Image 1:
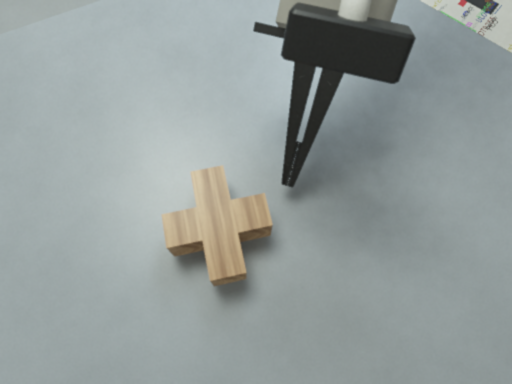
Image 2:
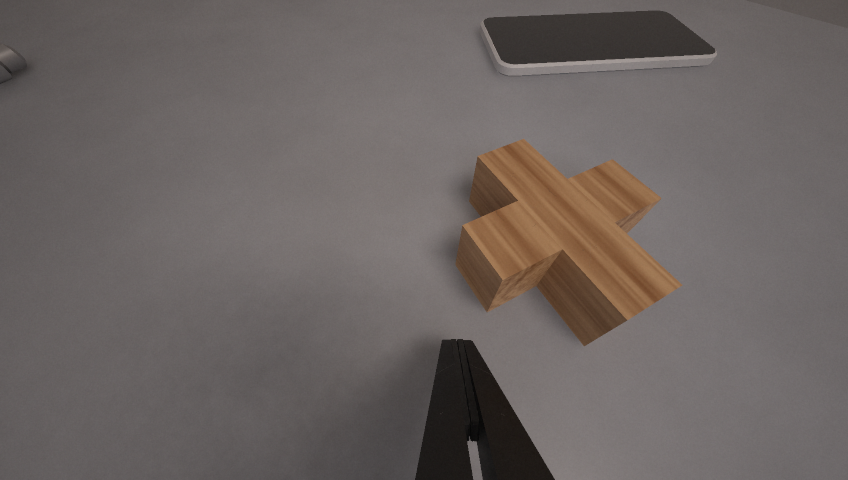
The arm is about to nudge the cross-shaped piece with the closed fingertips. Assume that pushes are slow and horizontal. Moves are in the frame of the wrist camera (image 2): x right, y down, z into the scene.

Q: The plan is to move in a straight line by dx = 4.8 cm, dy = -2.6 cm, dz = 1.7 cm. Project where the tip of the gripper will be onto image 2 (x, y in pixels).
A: (578, 260)

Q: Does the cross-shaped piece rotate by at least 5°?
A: Yes.

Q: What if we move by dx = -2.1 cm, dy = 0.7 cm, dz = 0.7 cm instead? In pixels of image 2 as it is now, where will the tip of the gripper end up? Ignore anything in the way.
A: (394, 358)

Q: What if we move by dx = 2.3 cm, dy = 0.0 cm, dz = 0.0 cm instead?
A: (527, 345)

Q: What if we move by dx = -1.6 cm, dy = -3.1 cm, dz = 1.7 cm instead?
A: (408, 247)

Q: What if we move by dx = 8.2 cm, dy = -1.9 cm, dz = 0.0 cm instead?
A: (714, 285)

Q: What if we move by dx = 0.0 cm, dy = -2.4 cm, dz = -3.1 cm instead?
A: (471, 286)
